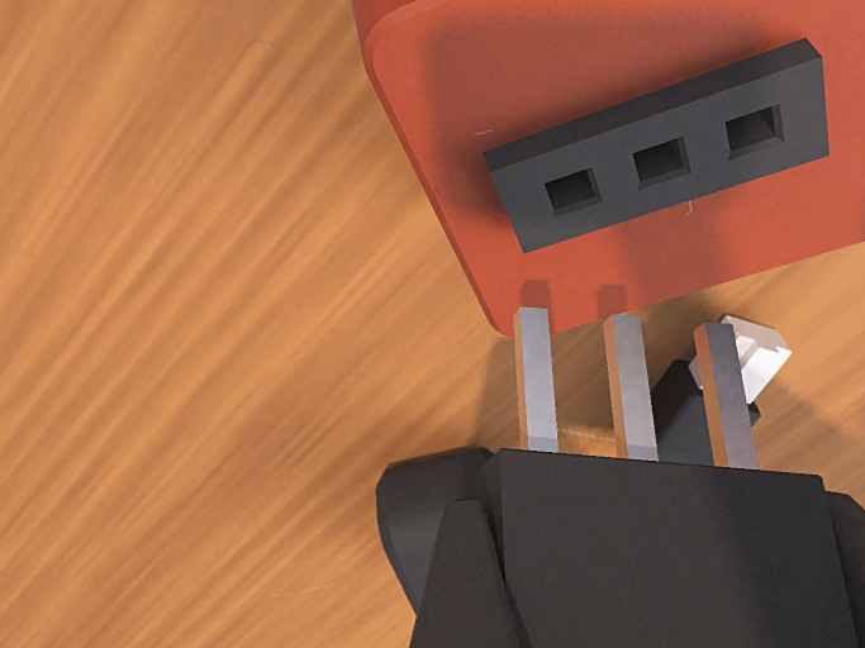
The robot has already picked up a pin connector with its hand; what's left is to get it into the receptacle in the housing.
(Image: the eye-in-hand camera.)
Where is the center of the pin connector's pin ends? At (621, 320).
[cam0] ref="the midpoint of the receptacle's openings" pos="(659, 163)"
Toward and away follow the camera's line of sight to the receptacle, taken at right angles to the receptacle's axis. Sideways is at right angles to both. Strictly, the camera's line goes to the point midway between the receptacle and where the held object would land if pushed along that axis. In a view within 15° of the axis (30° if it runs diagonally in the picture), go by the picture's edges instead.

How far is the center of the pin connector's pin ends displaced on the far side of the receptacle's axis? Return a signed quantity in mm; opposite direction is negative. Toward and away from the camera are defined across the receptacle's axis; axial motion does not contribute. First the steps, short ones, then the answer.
Leading end at (621, 320), receptacle at (659, 163)
Gap along the axis ≈ 14.6 mm
Pushed straight in, it lands at (588, 240)
Its miss has a component of 44.4 px to the far side
Scale that way ≈ 4.8 px/mm
Offset = 44.4 / 4.8 = 9.2 mm
=> 9.2
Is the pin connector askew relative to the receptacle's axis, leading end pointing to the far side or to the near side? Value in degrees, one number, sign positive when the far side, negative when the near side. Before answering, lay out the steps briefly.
If it were straight, the pin connector would be seen about 55° from end-on
It's seen about 69° from end-on
Its rear end leans 69 - 55 = 14° to the far side, so its leading end points to the near side
=> -14
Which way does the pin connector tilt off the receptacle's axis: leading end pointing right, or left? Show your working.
Leading end at (621, 320)
30 mm back along its center line: (650, 564)
If it were straight, that would be at (711, 539)
The difference has a component of 72.3 px left
At about 9.24 px/mm, that's 72.3 / 9.24 = 7.8 mm
Its rear end leans asin(7.8 / 30) = 15° that way, so its leading end points right
=> right
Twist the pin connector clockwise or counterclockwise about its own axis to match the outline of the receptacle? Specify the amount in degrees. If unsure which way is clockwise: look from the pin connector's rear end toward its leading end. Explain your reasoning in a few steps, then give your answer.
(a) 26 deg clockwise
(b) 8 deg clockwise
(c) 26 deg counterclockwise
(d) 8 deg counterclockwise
Across its leading end, its midline runs from (516, 311) to (726, 328)
Matched to the receptacle, that would run from (515, 328) to (736, 311)
So it's rolled about 26° clockwise
=> c
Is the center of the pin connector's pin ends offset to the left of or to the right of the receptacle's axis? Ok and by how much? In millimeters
12.8 mm left
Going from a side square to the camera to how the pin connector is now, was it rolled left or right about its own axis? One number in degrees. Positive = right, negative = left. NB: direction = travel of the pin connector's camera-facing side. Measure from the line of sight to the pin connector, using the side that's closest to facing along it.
21
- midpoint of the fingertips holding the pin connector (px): (635, 510)
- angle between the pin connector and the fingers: 20 deg
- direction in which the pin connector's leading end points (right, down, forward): [0.08, -0.86, 0.50]
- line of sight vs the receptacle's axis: 48 deg
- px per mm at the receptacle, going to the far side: 5.1
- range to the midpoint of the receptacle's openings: 13.5 cm
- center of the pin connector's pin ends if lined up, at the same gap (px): (702, 243)
